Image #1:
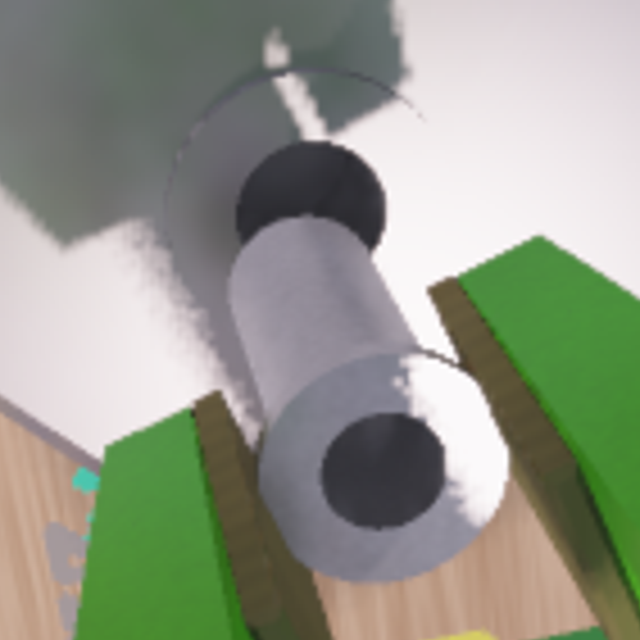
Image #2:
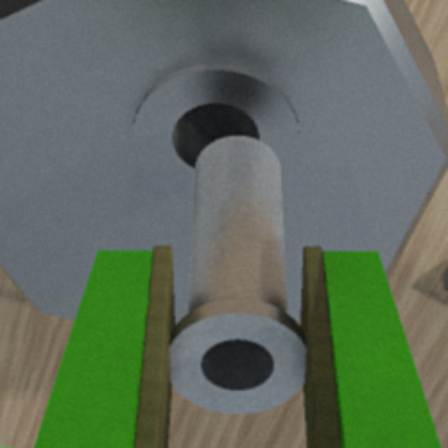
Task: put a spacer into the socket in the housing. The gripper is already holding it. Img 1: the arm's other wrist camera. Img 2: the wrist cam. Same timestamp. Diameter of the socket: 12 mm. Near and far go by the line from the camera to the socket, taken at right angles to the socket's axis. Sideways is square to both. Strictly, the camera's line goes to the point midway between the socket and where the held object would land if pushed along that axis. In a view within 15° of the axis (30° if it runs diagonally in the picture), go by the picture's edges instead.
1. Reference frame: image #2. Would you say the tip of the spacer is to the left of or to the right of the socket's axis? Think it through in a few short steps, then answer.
Tip at (237, 170), socket at (215, 138)
Gap along the axis ≈ 9.0 mm
Pushed straight in, it lands at (238, 128)
Its miss has a component of 22.0 px right
Scale that way ≈ 7.32 px/mm
Offset = 22.0 / 7.32 = 3.0 mm
So: Right

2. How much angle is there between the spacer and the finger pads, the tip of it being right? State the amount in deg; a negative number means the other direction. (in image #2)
0

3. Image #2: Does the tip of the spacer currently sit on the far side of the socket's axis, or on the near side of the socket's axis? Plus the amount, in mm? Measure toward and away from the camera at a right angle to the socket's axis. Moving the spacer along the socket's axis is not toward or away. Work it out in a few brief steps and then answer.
Image #2: tip at (237, 170), socket at (215, 138)
Image #1: tip at (303, 287), socket at (312, 215)
Let g be the gap along the axis, d the offset away from image #2's camera, and s the offset to the right in image #2
s ≈ 3.0 mm
In image #2 it looks 4.0 mm out along the axis: 0.6 g + 0.8 d - 0.01 s = 4.0
In image #1 it looks 4.4 mm out along the axis: 0.32 g - 0.95 d - 0.04 s = 4.4
Solving: g = 9.0 mm, d = -1.7 mm
So: Near side, 1.7 mm
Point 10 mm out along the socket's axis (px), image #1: (332, 253)
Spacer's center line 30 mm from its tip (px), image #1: (376, 453)
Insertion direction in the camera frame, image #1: [-0.04, -0.22, 0.97]
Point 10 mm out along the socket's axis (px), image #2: (214, 185)
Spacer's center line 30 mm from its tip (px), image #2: (237, 346)
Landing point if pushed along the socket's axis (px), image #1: (286, 250)
